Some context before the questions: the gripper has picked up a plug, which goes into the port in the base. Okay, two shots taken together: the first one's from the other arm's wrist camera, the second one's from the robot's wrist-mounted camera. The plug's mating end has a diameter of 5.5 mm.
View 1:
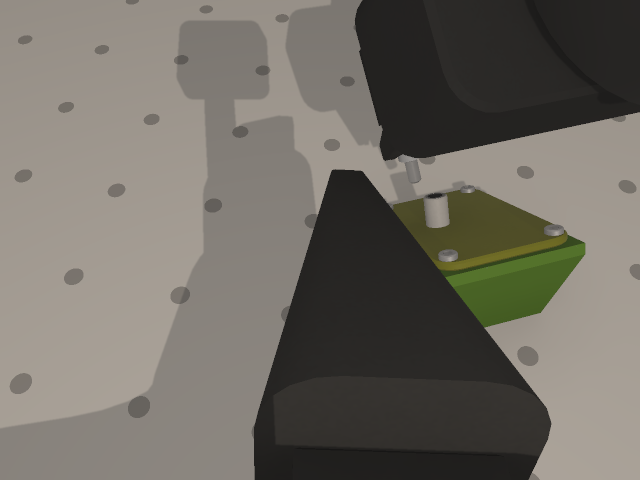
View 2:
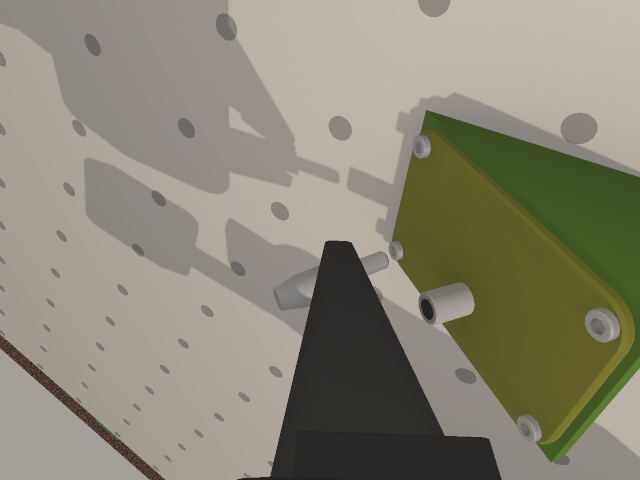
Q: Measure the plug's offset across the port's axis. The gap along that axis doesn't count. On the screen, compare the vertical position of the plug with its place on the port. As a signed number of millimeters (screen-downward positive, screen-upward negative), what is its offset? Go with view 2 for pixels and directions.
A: -16.8 mm
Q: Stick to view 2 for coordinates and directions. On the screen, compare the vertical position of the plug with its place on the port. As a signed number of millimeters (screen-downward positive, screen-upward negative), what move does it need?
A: +16.8 mm
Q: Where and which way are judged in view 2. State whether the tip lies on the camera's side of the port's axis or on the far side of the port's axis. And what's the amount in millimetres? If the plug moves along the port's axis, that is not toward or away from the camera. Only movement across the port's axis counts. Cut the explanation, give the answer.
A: far side, 12.9 mm
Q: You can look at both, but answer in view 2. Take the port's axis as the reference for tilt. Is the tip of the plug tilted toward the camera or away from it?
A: toward
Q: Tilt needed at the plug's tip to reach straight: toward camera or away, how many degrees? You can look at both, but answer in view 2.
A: Away, 5°
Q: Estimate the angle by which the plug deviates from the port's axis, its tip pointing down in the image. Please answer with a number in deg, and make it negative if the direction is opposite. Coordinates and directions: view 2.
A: -6
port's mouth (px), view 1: (435, 195)
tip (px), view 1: (415, 181)
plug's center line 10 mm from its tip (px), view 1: (410, 160)
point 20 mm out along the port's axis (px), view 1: (430, 146)
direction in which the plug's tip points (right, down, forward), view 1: [0.28, 0.88, 0.38]
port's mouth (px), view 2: (427, 309)
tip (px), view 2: (385, 258)
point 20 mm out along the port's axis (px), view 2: (361, 328)
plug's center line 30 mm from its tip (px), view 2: (293, 293)
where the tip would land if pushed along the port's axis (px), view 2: (389, 257)
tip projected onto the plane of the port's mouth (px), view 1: (415, 184)
